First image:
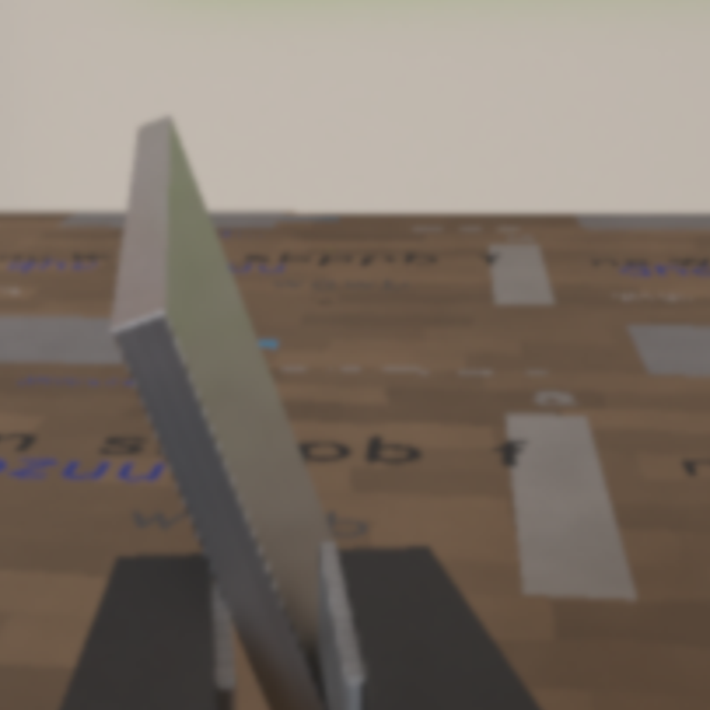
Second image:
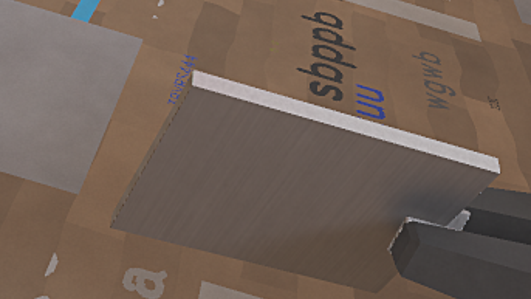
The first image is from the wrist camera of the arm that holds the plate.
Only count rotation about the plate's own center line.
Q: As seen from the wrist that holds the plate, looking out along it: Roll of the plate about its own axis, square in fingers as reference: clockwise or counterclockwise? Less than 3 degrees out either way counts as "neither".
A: counterclockwise
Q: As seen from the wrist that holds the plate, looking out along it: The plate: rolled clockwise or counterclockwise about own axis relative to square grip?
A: counterclockwise
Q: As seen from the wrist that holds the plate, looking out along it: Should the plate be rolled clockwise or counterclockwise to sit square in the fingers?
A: clockwise
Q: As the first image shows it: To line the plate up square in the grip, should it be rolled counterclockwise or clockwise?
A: clockwise
